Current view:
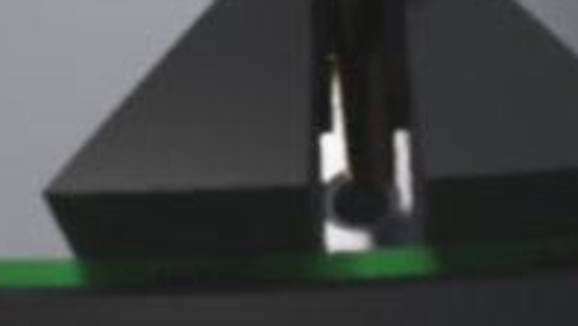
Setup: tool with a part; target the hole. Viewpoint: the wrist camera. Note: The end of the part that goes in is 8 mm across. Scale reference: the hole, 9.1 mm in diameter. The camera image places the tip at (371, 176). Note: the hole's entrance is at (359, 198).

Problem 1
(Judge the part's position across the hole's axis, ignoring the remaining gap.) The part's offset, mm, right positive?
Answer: 2.4 mm

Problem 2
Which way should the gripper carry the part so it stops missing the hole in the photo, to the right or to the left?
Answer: It should carry it to the left.

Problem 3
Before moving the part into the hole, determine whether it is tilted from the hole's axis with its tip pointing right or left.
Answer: Left

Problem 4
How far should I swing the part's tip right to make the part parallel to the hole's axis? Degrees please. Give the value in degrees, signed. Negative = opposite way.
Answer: 3

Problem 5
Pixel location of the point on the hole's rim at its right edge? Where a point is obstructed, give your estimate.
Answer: (389, 192)

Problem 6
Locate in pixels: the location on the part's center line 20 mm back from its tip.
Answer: (364, 89)

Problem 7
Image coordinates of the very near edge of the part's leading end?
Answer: (375, 196)

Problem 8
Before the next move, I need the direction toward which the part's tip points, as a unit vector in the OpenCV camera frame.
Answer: [0.02, 0.71, 0.71]

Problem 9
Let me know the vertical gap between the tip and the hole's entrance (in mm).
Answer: 5.3

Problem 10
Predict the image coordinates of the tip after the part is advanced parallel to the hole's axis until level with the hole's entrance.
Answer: (375, 196)

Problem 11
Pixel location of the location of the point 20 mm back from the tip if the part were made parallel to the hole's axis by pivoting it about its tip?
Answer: (356, 89)

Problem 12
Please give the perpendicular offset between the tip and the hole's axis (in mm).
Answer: 2.4
